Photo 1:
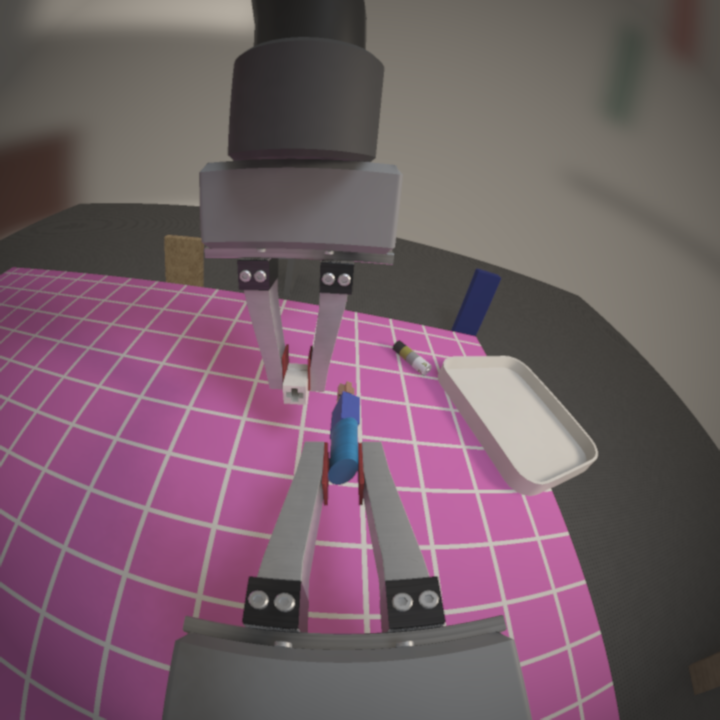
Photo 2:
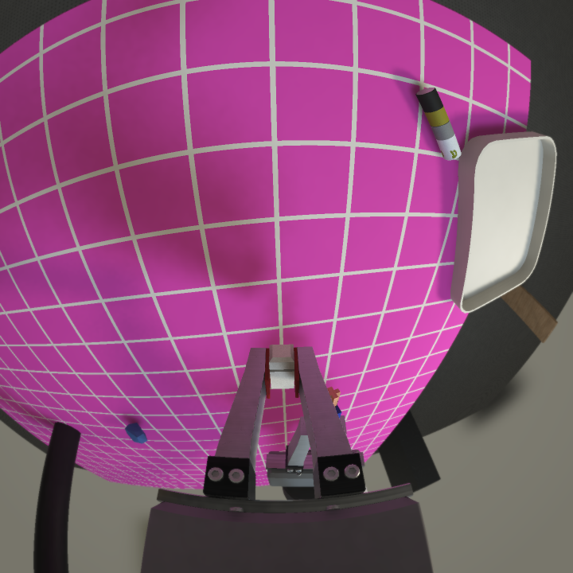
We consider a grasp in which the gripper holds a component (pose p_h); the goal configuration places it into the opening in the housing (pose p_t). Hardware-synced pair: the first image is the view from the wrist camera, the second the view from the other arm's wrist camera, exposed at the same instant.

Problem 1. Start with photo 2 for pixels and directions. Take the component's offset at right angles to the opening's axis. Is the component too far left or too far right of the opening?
right

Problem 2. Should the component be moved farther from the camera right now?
Yes

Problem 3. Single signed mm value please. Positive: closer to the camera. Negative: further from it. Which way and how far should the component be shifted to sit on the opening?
-5.4
